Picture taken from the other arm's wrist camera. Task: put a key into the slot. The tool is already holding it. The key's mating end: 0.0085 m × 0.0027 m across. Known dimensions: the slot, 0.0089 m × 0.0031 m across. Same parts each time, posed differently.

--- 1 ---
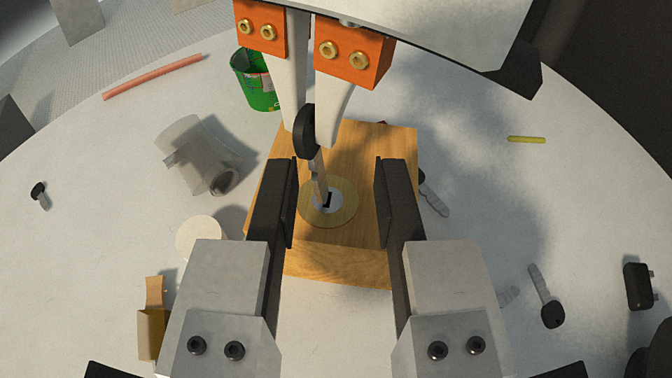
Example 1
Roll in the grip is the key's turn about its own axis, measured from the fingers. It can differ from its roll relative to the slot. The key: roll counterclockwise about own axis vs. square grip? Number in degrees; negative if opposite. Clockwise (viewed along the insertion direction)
9

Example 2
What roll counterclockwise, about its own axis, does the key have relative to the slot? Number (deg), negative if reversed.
-10

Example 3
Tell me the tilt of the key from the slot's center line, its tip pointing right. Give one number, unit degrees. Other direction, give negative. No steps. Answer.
7

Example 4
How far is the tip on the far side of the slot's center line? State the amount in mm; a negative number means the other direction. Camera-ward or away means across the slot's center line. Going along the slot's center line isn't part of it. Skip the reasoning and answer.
-2.3

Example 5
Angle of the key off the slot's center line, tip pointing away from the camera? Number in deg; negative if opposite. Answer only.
-6

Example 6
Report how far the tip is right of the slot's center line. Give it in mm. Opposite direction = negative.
-1.8

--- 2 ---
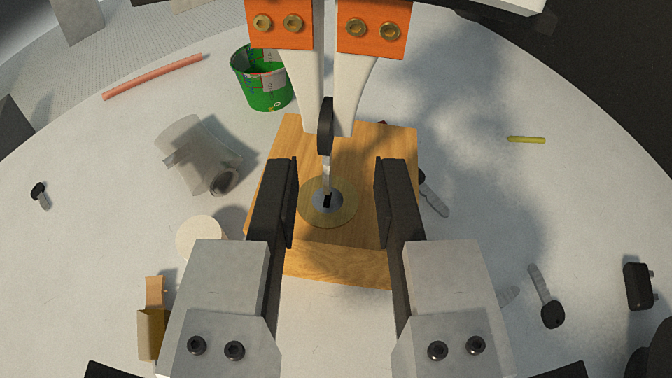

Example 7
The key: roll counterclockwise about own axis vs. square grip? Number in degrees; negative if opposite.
0

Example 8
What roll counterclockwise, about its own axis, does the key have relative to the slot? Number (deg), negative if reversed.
0

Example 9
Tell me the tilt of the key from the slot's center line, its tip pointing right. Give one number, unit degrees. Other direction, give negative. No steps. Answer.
0

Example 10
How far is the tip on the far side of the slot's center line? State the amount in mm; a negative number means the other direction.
0.0

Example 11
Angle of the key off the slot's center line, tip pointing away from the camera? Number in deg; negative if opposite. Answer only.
0

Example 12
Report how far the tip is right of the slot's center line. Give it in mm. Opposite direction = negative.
0.0
